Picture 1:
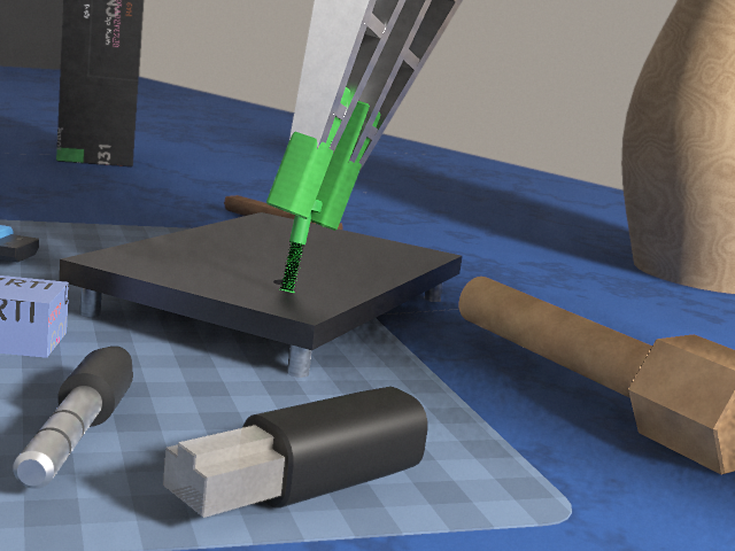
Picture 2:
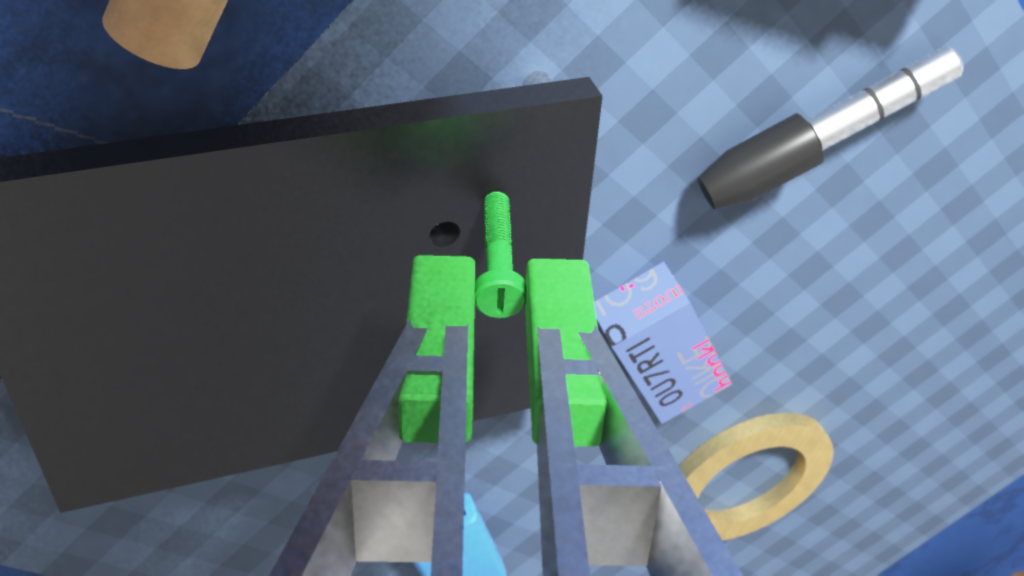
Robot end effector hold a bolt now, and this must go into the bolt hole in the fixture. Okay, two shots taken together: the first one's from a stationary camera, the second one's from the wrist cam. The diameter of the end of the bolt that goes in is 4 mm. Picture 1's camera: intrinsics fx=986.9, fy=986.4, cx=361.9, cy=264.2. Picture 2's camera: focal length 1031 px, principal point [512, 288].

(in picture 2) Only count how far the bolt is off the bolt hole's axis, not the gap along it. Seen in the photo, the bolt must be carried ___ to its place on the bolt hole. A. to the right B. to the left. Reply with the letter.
B
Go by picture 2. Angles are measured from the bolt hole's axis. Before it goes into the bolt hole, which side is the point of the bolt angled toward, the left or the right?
It's angled toward the right.
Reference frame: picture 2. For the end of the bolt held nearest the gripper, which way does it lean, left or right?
left
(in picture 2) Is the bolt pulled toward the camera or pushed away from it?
pulled
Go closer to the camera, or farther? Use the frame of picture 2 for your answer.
Farther.
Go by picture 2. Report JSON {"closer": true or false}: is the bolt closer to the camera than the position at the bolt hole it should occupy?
{"closer": true}
